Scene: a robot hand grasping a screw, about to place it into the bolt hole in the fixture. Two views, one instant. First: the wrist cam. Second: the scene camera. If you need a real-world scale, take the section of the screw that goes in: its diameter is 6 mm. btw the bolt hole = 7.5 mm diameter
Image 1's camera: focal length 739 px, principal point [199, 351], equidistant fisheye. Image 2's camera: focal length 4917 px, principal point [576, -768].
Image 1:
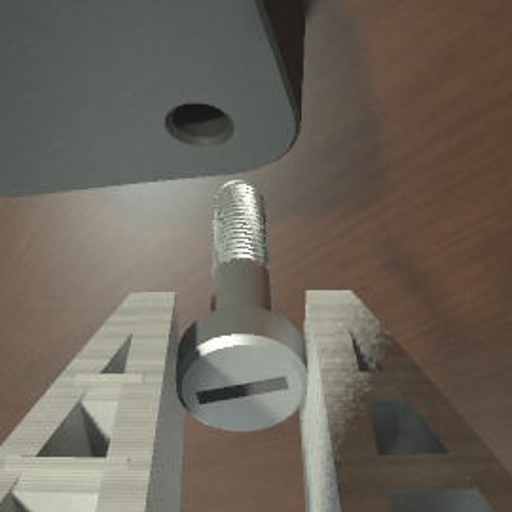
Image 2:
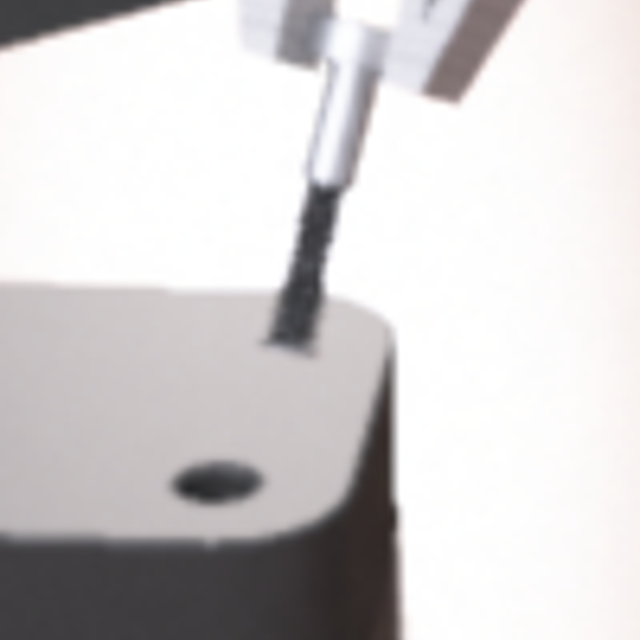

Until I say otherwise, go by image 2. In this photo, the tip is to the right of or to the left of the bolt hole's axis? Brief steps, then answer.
Tip at [286, 352], bolt hole at [217, 483]
Gap along the axis ≈ 13.3 mm
Pushed straight in, it lands at [290, 480]
Its miss has a component of 73.1 px to the right
Scale that way ≈ 10.35 px/mm
Offset = 73.1 / 10.35 = 7.1 mm
So: right

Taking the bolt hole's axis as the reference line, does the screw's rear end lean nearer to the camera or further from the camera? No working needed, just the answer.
further

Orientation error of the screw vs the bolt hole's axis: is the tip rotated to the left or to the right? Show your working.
Tip at [286, 352]
30 mm back along its center line: [361, 45]
If it were straight, that would be at [279, 58]
The difference has a component of 83.9 px to the right
At about 10.4 px/mm, that's 83.9 / 10.4 = 8.1 mm
Its rear end leans asin(8.1 / 30) = 16° that way, so its tip points to the left
So: left

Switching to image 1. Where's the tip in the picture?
[239, 200]

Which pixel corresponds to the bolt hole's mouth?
[199, 125]

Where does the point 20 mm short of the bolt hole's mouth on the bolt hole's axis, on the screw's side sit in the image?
[180, 256]

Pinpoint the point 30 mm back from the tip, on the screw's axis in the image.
[241, 372]

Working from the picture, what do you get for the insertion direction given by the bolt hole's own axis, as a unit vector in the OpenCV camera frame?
[0.11, -0.93, 0.36]

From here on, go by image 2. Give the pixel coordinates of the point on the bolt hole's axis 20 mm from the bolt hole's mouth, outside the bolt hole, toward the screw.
[211, 290]

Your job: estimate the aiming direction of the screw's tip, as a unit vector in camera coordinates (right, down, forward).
[-0.23, 0.95, -0.20]

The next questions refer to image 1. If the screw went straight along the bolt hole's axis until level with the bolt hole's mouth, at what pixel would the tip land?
[248, 114]

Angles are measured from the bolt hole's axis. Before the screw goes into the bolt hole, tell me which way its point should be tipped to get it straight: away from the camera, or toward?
Toward

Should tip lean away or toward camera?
toward
